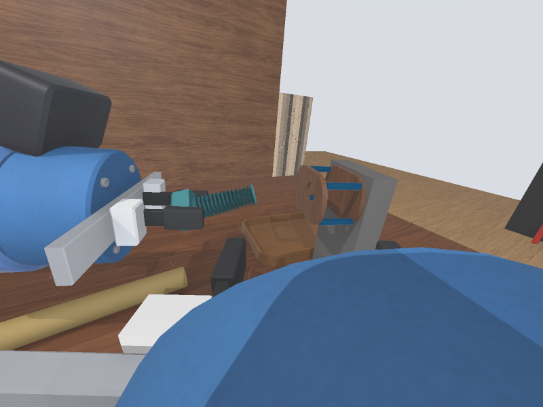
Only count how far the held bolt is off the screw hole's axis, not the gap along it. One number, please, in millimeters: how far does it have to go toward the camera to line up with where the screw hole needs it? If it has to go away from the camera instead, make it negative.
-5 mm
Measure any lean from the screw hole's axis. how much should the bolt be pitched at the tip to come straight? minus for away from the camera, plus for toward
-4°
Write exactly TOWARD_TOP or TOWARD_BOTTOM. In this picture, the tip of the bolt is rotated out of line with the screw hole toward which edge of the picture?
TOWARD_TOP
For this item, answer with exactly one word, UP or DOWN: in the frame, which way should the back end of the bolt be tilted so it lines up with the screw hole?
UP
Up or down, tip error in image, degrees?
Up 14°
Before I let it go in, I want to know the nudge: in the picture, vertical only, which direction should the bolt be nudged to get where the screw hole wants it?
Up
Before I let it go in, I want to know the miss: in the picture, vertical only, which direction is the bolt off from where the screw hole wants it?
Down
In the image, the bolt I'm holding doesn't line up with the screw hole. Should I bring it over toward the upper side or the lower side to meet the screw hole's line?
upper
